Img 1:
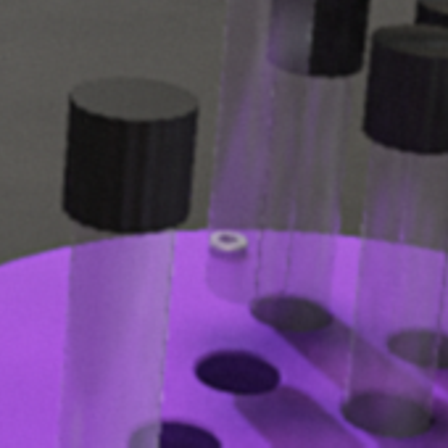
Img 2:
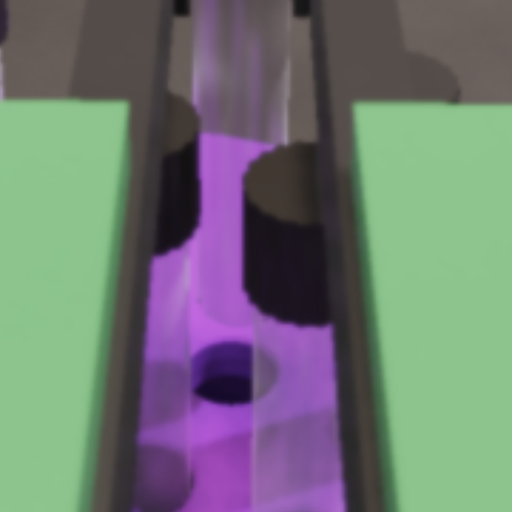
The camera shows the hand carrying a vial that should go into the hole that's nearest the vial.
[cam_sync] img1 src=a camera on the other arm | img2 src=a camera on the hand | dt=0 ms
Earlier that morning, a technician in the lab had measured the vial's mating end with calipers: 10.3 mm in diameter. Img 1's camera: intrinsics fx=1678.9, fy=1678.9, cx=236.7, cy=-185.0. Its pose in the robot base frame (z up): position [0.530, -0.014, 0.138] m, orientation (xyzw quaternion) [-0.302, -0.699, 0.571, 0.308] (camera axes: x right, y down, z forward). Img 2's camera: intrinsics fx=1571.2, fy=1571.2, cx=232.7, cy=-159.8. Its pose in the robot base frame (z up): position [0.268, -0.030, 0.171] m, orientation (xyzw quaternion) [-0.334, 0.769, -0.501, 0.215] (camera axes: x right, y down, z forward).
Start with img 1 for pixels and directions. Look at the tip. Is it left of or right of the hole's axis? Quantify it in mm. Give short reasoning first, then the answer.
Tip at (245, 288), hole at (238, 371)
Gap along the axis ≈ 10.5 mm
Pushed straight in, it lands at (237, 367)
Its miss has a component of 1.1 px left
Scale that way ≈ 8.05 px/mm
Offset = 1.1 / 8.05 = 0.1 mm
Final answer: 0.1 mm left
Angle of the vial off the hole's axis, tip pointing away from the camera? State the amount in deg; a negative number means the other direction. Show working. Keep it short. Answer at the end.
If it were straight, the vial would be seen about 65° from end-on
It's seen about 65° from end-on
Its upper end leans 65 - 65 = 0°
Final answer: 0
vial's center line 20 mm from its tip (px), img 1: (259, 133)
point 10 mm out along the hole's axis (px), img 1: (245, 295)
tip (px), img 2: (239, 299)
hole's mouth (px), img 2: (230, 369)
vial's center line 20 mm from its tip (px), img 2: (240, 156)
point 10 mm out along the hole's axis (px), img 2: (231, 303)
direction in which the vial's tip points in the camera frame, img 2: [0.00, 0.91, 0.41]
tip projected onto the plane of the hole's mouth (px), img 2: (239, 370)
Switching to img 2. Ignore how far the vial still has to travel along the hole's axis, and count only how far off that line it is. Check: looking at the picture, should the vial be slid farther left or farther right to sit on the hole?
Farther left
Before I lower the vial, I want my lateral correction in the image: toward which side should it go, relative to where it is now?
The left.
